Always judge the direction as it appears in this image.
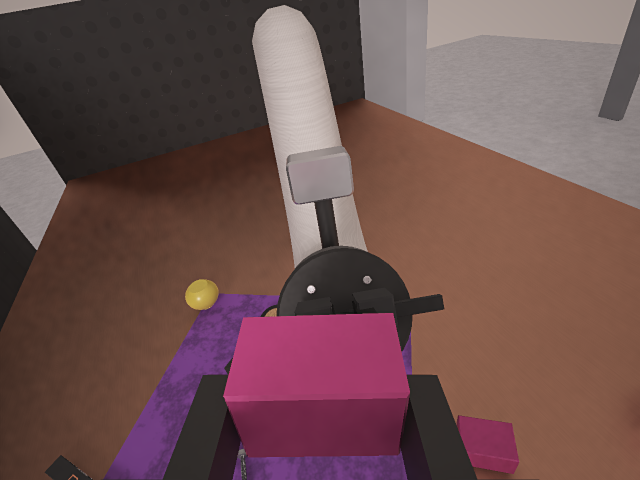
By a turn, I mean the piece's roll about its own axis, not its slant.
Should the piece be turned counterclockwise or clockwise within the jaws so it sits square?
clockwise
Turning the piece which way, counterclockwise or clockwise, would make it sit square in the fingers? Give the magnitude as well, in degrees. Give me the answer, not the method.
clockwise, 3 deg
